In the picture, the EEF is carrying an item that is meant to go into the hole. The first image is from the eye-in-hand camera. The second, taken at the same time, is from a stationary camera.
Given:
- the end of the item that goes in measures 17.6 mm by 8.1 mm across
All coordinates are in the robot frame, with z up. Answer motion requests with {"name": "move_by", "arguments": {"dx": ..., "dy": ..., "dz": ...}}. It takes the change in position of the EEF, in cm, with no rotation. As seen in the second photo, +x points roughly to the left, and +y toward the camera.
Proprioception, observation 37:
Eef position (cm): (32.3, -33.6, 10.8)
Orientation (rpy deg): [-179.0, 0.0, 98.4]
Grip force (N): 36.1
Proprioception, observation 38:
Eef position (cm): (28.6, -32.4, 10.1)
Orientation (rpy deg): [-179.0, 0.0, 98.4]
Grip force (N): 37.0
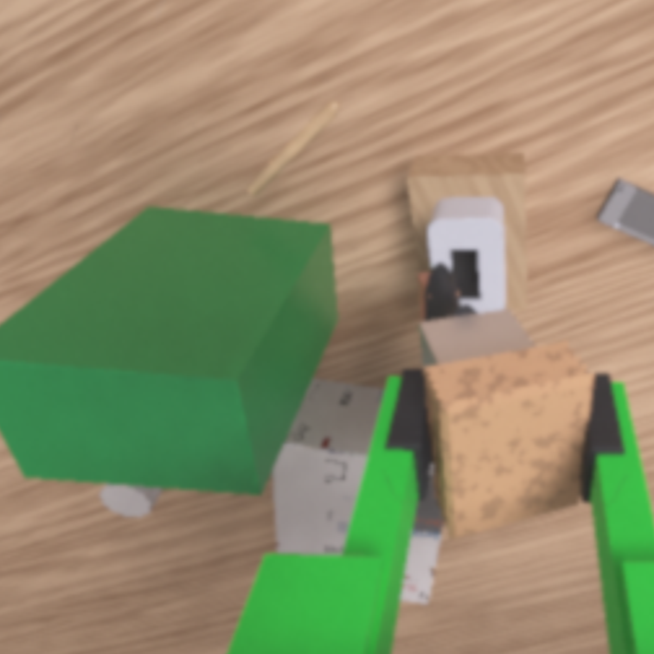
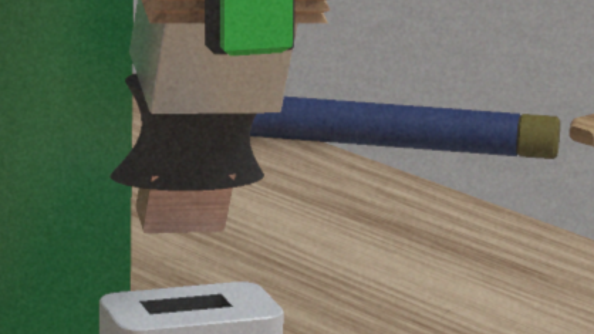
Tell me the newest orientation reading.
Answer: [-179.0, 0.0, 98.4]

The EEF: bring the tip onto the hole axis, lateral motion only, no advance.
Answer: {"name": "move_by", "arguments": {"dx": -0.1, "dy": 0.9, "dz": 0.0}}

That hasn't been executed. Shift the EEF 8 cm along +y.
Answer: {"name": "move_by", "arguments": {"dx": 0.0, "dy": 8.0, "dz": 0.0}}
